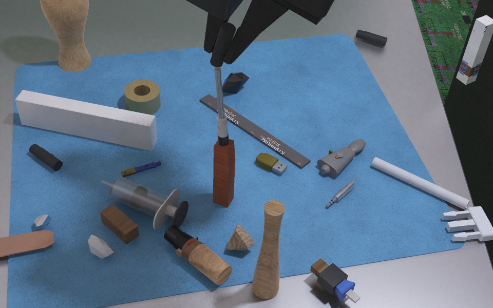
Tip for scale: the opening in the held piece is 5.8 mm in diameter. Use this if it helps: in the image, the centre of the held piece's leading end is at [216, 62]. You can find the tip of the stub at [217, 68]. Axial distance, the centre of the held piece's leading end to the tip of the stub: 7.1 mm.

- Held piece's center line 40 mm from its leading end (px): [228, 27]
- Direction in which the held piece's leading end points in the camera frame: [-0.28, 0.58, 0.76]
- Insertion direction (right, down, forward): [0.04, 0.73, 0.68]
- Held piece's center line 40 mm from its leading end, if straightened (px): [212, 21]
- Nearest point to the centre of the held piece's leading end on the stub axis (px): [216, 61]
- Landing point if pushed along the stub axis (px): [216, 69]
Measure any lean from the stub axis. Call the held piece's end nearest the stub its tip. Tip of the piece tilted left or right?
Left
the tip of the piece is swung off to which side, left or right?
left
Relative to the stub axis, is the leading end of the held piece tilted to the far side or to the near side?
Far side
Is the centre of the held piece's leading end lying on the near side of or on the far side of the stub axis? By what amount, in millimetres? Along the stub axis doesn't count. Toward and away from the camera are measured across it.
Near side, 1 mm
